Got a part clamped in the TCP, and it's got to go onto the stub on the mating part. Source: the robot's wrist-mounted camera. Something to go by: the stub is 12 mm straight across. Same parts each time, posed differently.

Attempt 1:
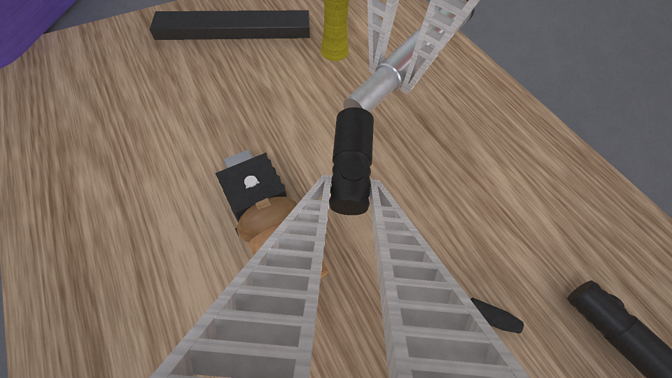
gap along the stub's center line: 4.5 mm

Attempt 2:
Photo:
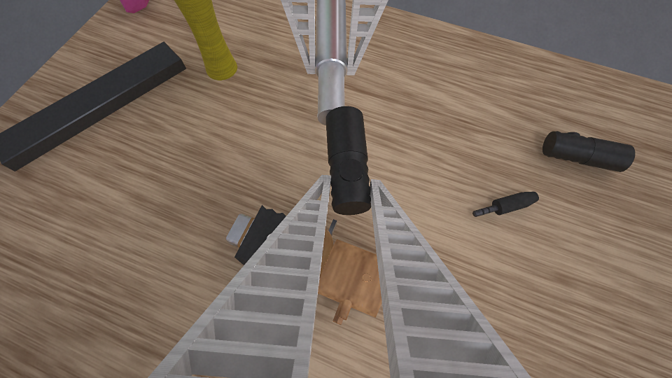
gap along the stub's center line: 0.6 mm

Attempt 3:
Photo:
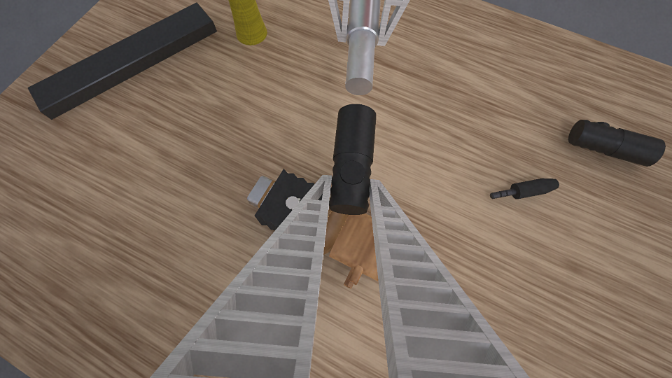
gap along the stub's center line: 14.4 mm

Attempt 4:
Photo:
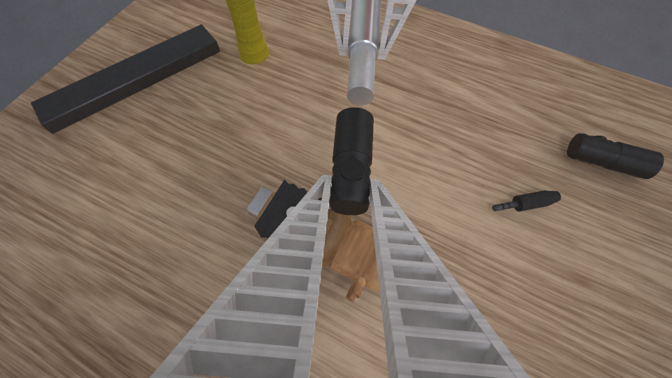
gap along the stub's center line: 11.6 mm

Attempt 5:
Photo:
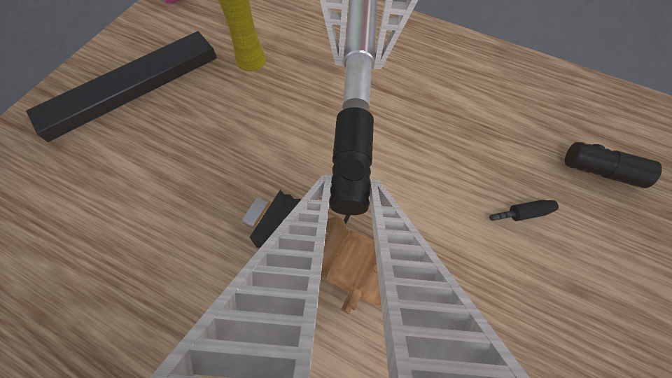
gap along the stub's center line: 6.4 mm

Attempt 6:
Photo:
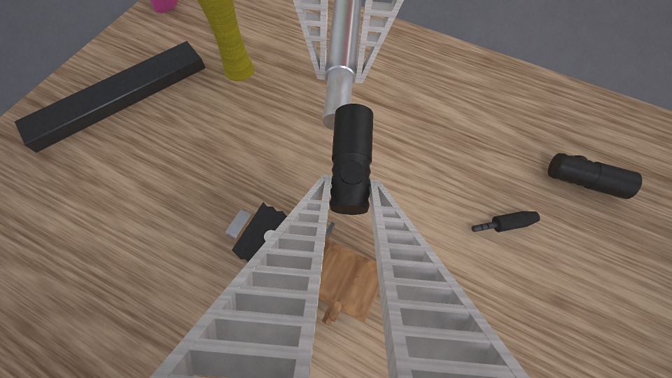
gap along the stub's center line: 1.6 mm

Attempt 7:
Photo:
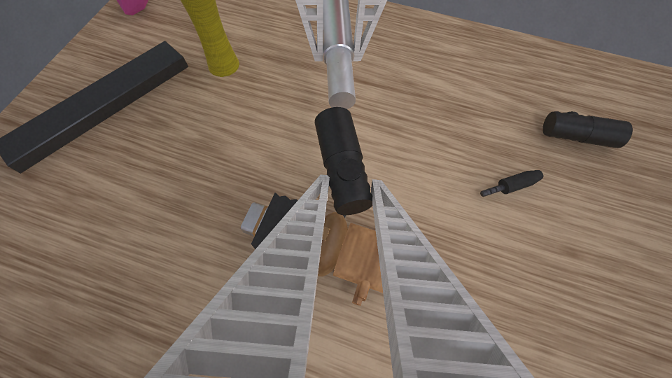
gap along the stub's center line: 9.3 mm

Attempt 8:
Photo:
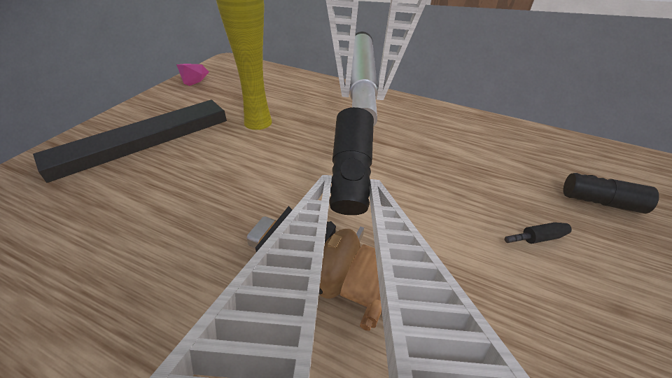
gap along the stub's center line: 11.9 mm
